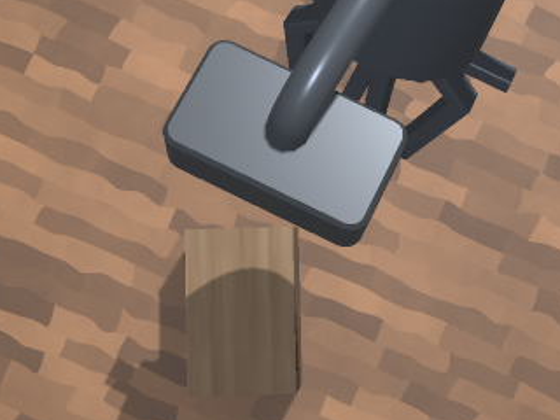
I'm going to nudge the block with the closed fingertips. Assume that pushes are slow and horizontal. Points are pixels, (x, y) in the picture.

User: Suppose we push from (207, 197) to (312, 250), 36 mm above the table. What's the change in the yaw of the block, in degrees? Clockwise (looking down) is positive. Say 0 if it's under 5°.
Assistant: 20

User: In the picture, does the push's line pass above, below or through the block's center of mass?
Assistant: Above it

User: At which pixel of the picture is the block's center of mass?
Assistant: (245, 308)
